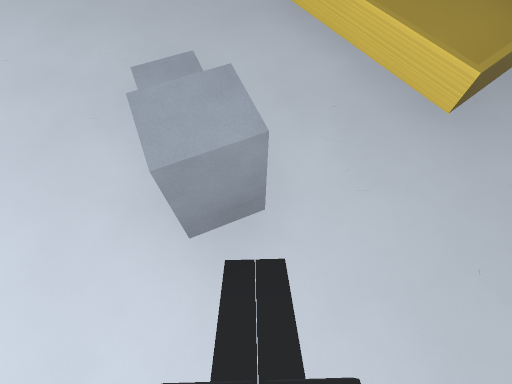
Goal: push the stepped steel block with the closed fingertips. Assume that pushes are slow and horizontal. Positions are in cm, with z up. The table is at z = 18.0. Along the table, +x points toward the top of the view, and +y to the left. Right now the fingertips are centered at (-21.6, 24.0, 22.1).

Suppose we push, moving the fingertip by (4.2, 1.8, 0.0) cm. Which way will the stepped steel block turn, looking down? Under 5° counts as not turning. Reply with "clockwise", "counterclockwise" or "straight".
straight

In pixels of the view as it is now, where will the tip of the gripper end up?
(214, 173)

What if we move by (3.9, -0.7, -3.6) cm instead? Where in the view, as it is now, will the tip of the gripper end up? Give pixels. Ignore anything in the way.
(269, 213)

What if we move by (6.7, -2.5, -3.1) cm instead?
(299, 164)

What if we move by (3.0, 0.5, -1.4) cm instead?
(243, 212)

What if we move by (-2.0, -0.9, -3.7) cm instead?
(275, 337)

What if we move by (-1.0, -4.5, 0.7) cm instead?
(394, 297)
